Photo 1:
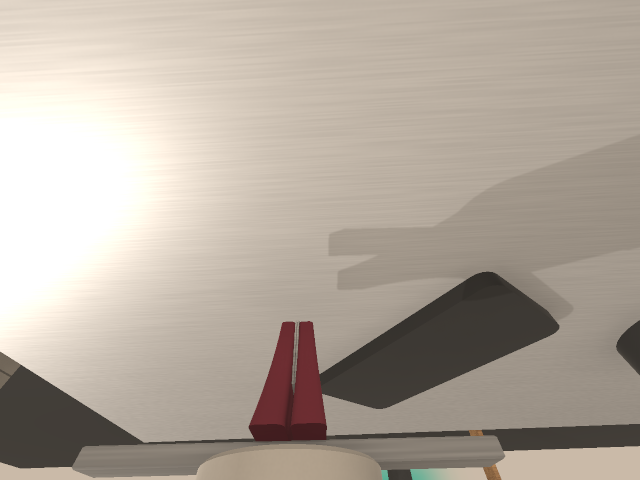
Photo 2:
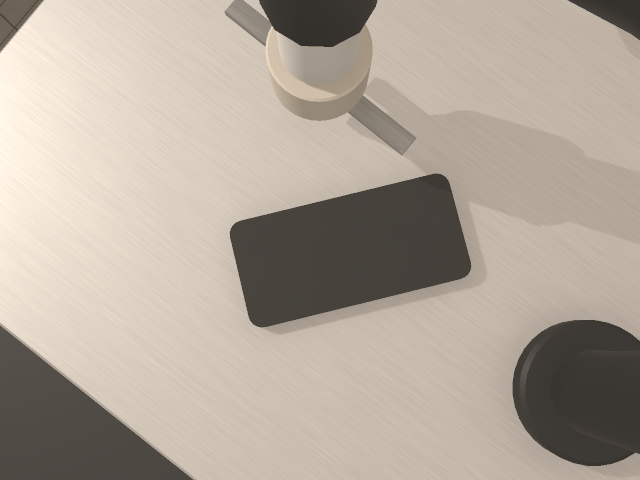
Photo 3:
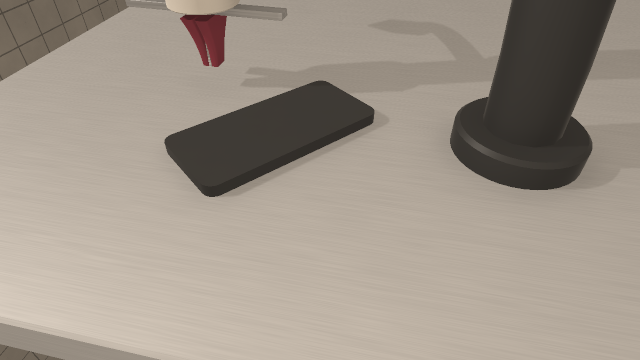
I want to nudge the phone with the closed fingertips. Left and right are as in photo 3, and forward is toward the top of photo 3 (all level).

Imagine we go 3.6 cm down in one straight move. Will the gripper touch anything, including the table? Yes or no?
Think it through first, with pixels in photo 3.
Path of the gripper's tip: (214, 63) to (220, 99)
Height above the table: 2.1 cm to -1.5 cm
After 2.1 cm, a finger hits the table at (221, 81).
Answer: Yes
